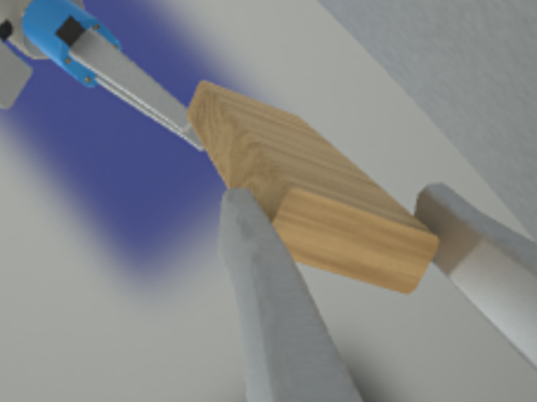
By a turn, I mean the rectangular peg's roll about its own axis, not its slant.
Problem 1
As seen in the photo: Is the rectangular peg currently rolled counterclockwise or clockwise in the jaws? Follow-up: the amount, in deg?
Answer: 19.5° clockwise
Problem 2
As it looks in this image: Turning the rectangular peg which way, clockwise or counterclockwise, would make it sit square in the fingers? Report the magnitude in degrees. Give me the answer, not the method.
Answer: 19.5° counterclockwise
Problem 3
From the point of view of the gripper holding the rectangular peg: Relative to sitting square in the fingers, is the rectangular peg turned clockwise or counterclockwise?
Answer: Clockwise
